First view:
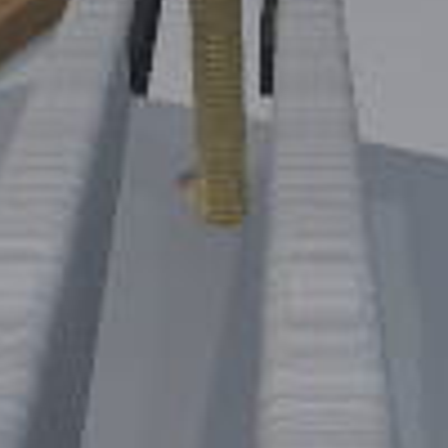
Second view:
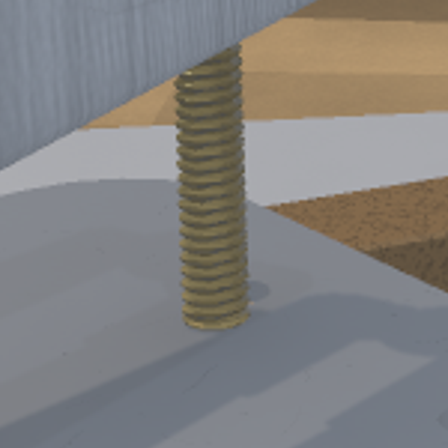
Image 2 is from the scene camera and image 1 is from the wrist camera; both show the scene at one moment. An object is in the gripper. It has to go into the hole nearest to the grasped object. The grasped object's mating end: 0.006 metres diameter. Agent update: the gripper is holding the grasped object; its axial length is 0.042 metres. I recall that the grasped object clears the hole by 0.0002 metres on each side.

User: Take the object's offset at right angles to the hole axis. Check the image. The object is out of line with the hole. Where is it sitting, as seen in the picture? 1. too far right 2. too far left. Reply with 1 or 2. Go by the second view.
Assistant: 2
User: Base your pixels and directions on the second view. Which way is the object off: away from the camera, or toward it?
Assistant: toward
